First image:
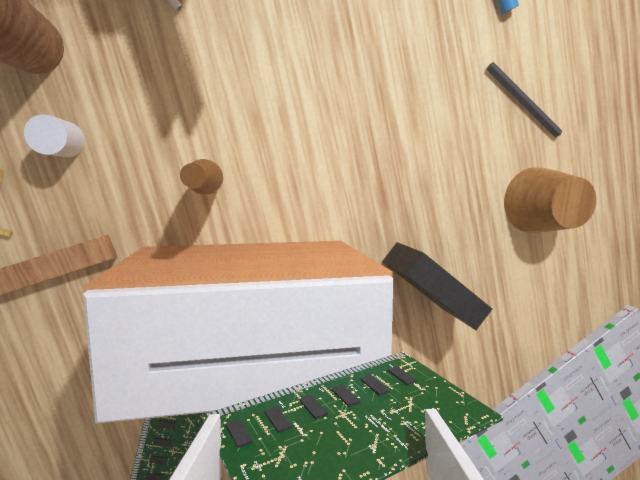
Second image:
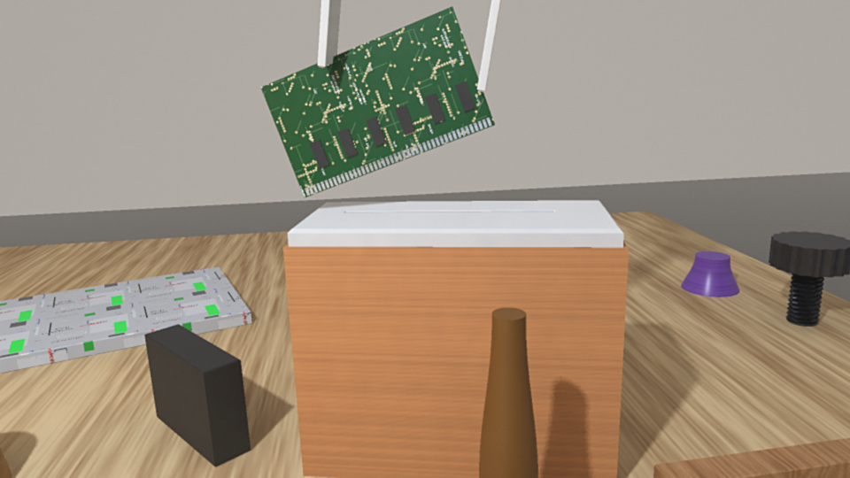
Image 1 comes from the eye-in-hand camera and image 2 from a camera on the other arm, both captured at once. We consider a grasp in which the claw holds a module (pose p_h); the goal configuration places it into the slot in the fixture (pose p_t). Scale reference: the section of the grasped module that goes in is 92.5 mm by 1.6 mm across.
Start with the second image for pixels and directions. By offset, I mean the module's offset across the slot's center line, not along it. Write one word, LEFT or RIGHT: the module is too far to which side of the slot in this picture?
LEFT

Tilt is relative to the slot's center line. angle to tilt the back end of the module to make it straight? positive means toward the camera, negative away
+8°

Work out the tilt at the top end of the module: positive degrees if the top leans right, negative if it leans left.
-19°

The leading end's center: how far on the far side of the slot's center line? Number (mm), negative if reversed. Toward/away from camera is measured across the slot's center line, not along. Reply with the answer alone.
+4

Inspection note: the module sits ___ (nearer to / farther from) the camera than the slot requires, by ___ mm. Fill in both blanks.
Farther from, 4 mm
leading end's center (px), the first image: (315, 380)
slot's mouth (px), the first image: (259, 359)
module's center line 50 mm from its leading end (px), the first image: (396, 460)
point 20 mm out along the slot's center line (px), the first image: (260, 380)
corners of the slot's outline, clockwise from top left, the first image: (149, 364), (358, 347), (358, 354), (150, 371)
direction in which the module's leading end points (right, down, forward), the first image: [-0.50, -0.22, 0.84]
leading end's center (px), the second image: (397, 162)
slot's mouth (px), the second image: (447, 211)
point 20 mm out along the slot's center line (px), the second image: (446, 167)
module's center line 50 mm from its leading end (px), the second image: (356, 55)
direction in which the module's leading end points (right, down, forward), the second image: [0.35, 0.93, 0.10]
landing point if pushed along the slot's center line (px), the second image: (399, 210)
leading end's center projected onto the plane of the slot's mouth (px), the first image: (307, 357)
